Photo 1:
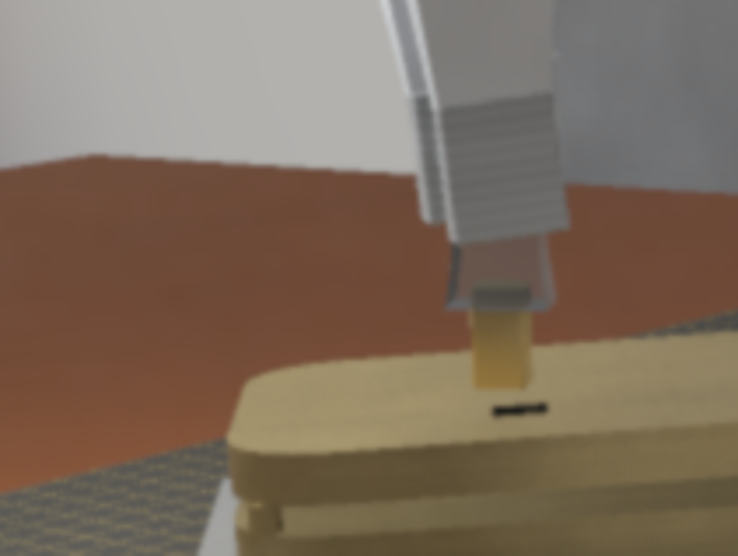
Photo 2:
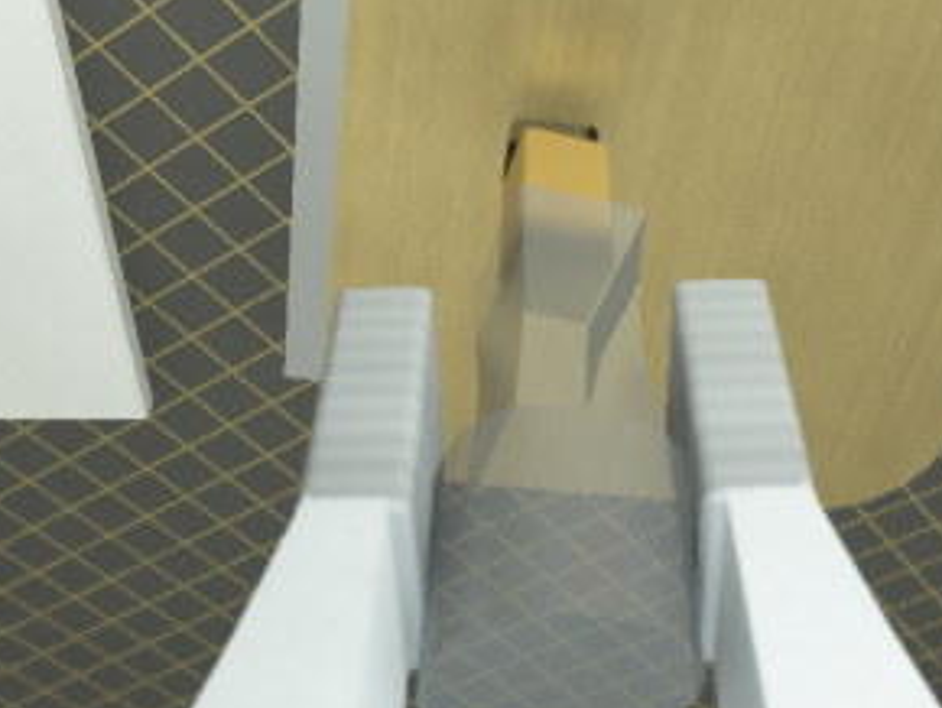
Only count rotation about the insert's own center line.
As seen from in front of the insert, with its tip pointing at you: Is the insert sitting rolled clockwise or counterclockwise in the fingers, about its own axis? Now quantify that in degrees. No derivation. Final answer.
counterclockwise, 19 deg
